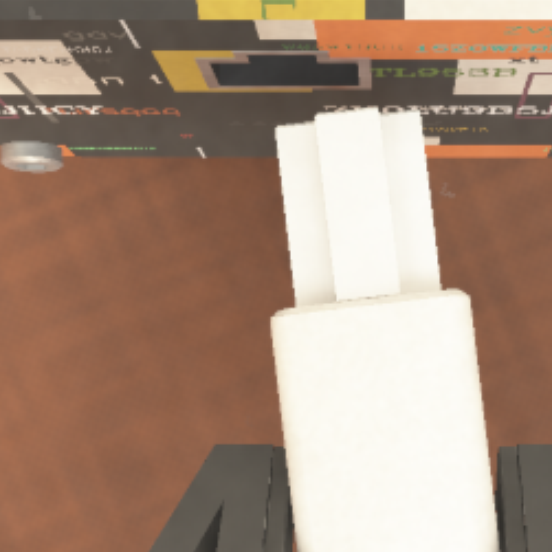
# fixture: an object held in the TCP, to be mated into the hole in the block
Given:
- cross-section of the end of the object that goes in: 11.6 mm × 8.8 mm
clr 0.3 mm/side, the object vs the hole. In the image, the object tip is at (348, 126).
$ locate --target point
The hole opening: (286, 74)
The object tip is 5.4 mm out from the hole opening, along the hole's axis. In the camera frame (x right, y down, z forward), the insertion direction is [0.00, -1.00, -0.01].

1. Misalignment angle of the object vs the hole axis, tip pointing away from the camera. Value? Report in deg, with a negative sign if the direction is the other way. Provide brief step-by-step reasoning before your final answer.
If it were straight, the object would be seen about 77° from end-on
It's seen about 76° from end-on
Its back end leans 77 - 76 = 1° towards the camera, so its tip points away from the camera
So: 1
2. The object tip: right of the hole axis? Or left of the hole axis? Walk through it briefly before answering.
Tip at (348, 126), hole at (286, 74)
Gap along the axis ≈ 5.4 mm
Pushed straight in, it lands at (348, 61)
Its miss has a component of 61.9 px right
Scale that way ≈ 12.05 px/mm
Offset = 61.9 / 12.05 = 5.1 mm
So: Right
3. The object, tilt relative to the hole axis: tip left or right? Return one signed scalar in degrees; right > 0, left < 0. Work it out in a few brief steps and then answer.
Tip at (348, 126)
30 mm back along its center line: (391, 490)
If it were straight, that would be at (348, 493)
The difference has a component of 42.7 px right
At about 12.2 px/mm, that's 42.7 / 12.2 = 3.5 mm
Its back end leans asin(3.5 / 30) = 7° that way, so its tip points left
So: -7
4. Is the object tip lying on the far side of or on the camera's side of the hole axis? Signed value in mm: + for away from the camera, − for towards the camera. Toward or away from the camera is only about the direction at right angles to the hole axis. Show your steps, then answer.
Tip at (348, 126), hole at (286, 74)
Gap along the axis ≈ 5.4 mm
Pushed straight in, it lands at (348, 61)
Its miss has a component of 14.0 px towards the camera
Scale that way ≈ 3.31 px/mm
Offset = 14.0 / 3.31 = 4.2 mm
So: -4.2
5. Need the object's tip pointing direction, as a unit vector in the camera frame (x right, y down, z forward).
[-0.12, -0.99, 0.00]
